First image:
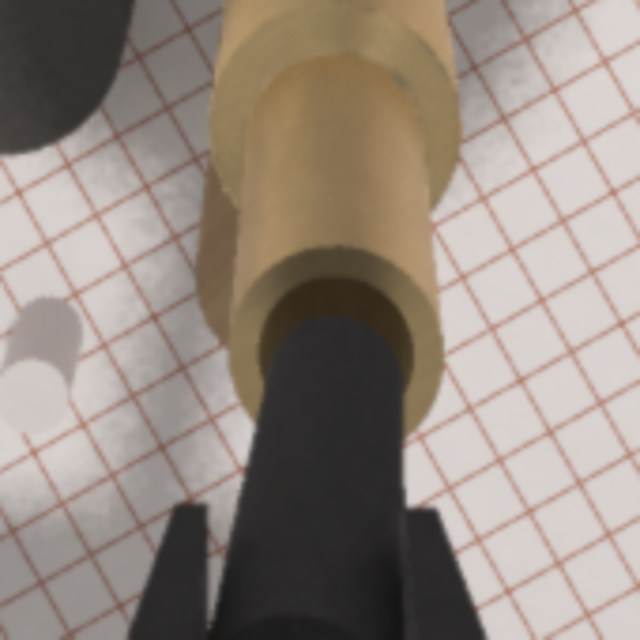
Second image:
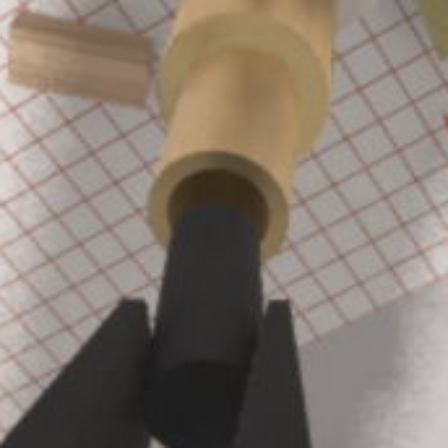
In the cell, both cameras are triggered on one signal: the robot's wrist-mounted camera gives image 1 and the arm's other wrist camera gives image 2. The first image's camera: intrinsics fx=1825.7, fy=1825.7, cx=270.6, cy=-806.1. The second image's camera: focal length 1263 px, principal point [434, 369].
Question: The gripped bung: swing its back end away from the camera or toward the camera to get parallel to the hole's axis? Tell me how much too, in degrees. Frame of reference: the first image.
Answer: 1.2° away
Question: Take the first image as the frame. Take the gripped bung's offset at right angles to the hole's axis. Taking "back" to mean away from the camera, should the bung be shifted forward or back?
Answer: back
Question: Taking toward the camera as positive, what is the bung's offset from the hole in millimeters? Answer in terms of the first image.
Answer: 1.1 mm
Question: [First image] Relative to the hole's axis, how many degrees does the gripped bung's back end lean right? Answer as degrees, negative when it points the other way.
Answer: -4.0
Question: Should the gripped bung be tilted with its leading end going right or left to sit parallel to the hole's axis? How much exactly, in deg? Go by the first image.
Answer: 4.0° left
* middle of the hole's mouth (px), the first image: [336, 354]
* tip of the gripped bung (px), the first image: [335, 385]
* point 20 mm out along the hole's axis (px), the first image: [336, 493]
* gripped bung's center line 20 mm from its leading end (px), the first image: [320, 527]
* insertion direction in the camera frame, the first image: [0.03, 0.02, 1.00]
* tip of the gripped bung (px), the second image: [214, 242]
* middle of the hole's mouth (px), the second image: [218, 215]
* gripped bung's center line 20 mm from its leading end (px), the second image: [210, 316]
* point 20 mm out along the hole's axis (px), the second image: [204, 282]
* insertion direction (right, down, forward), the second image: [-0.04, -0.57, 0.82]
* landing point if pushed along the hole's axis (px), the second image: [219, 221]
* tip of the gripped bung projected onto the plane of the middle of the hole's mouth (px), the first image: [335, 344]
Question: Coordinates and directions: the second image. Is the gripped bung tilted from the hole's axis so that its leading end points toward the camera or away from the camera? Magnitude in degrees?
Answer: 0.1° toward
